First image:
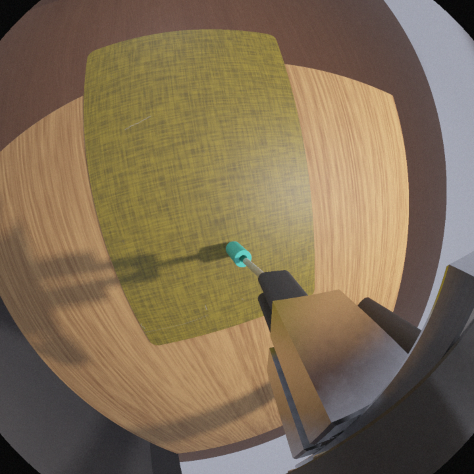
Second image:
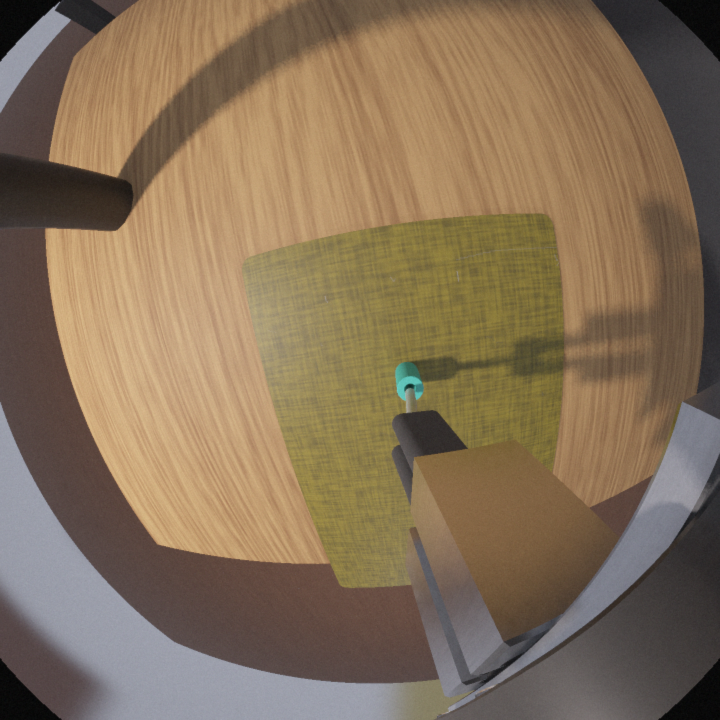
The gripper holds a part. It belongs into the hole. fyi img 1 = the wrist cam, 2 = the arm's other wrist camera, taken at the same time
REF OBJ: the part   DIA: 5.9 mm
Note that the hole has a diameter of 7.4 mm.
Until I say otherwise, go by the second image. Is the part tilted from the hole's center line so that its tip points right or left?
Right
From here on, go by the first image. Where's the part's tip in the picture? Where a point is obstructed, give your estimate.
[245, 260]
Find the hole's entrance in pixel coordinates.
[243, 259]
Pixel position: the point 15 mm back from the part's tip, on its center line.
[251, 266]
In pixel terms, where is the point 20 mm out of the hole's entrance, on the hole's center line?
[250, 266]
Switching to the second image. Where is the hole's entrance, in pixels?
[410, 389]
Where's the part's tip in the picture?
[410, 392]
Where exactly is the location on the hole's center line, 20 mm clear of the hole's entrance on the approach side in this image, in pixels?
[413, 401]
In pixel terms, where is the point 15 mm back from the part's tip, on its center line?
[411, 401]
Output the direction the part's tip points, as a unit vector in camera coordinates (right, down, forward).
[0.13, -0.26, 0.96]
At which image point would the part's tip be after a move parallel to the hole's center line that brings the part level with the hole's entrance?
[409, 389]
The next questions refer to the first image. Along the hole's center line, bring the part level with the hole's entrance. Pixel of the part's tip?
[243, 258]
